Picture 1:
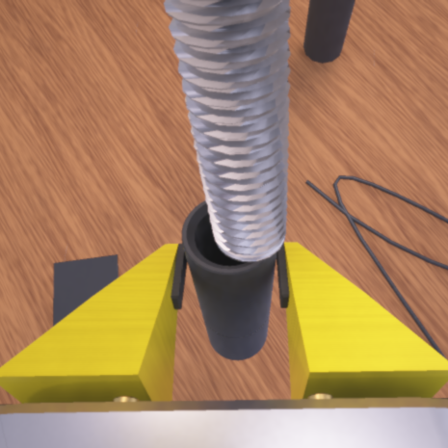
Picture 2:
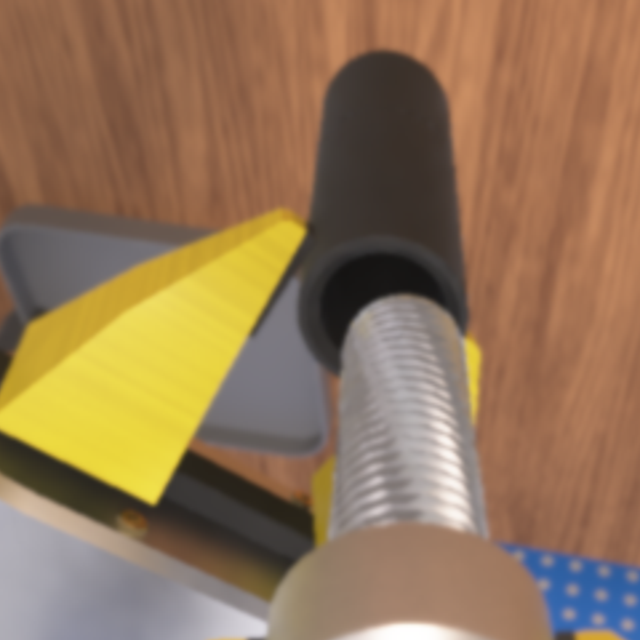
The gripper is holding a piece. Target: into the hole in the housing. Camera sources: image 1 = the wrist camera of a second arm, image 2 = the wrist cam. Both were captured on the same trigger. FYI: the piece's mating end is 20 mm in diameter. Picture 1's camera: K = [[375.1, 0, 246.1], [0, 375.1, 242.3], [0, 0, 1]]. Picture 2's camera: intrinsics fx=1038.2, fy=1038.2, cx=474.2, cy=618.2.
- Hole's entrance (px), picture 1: [230, 230]
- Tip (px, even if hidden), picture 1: [250, 234]
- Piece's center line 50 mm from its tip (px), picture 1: [232, 49]
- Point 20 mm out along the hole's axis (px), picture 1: [226, 182]
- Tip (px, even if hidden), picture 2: [404, 350]
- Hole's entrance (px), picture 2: [383, 319]
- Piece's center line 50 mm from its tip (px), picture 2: [408, 528]
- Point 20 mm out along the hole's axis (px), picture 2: [382, 390]
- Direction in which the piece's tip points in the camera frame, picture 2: [-0.06, -0.64, 0.76]
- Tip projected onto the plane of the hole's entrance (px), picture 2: [404, 346]
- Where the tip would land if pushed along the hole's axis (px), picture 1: [250, 236]
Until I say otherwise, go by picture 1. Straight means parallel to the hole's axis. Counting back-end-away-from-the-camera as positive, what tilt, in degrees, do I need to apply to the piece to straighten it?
-5 degrees
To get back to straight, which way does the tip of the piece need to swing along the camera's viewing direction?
Away from the camera
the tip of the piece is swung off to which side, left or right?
right
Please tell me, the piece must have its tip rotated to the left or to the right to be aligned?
To the left.
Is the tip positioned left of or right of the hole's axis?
Right
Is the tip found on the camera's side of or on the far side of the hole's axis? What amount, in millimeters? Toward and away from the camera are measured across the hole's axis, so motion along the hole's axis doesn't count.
Camera's side, 2.2 mm
